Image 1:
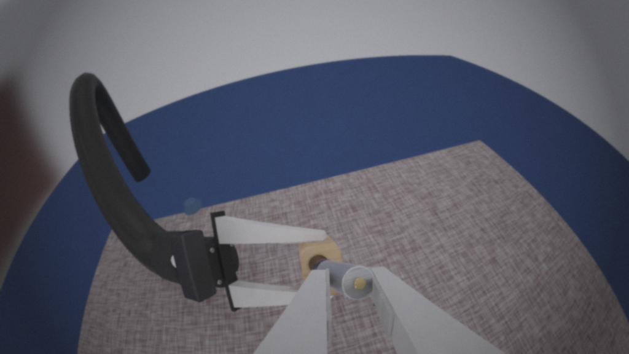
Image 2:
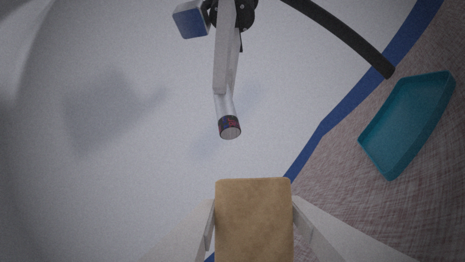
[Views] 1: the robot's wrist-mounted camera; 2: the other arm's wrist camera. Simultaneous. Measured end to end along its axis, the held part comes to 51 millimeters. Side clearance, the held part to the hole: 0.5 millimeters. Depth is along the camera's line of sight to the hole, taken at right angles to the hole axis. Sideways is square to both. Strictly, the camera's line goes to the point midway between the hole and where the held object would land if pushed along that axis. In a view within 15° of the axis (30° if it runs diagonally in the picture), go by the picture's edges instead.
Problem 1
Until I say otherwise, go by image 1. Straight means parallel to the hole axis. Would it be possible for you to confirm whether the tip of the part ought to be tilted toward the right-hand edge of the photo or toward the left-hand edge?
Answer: It ought to be tilted toward the right-hand edge.
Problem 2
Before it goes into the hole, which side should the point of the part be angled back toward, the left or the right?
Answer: It should be angled back toward the right.
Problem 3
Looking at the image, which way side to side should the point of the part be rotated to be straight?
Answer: Right
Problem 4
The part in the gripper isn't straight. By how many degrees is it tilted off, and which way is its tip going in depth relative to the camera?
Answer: 8°, tip away from the camera
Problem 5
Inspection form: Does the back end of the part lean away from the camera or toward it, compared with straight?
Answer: The back end leans 8° toward the camera.
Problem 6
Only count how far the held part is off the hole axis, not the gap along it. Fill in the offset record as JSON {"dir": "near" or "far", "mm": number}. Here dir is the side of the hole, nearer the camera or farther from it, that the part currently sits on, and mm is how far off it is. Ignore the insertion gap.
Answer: {"dir": "near", "mm": 6.1}
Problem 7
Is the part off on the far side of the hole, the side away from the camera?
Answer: No
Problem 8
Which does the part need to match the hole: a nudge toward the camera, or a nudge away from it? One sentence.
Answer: It needs a nudge away from the camera.
